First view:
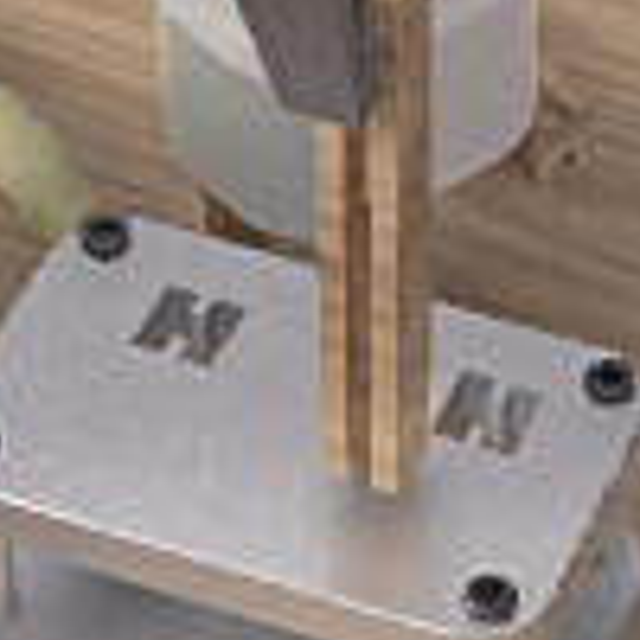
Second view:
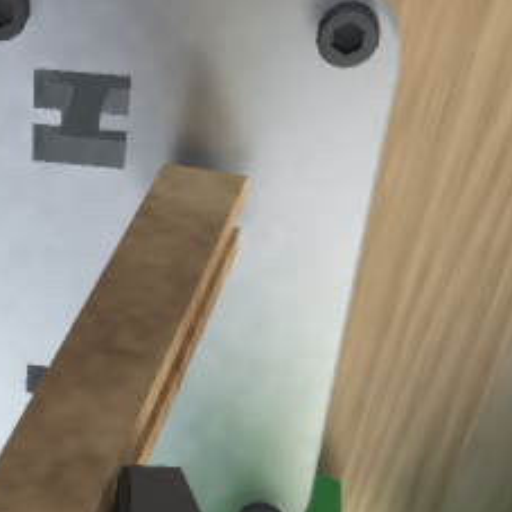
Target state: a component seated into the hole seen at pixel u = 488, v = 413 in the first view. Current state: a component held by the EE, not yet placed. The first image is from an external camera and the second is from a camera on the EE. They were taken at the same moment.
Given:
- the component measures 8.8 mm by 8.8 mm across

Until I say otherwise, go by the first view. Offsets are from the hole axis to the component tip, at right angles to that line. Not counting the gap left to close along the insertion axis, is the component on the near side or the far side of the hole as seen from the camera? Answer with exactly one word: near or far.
near
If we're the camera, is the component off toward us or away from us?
toward us
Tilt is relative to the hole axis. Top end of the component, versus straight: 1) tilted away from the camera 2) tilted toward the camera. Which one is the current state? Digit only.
1
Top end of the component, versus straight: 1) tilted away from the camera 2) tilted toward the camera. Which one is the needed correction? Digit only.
2
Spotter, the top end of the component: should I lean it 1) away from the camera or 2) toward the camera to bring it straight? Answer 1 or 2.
2
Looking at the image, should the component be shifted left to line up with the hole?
No
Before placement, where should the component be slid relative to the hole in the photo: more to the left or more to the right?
It should be slid more to the right.
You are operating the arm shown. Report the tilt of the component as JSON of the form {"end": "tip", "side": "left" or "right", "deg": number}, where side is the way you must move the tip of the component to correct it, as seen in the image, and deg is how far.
{"end": "tip", "side": "right", "deg": 1.7}
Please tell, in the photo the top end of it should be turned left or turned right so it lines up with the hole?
left
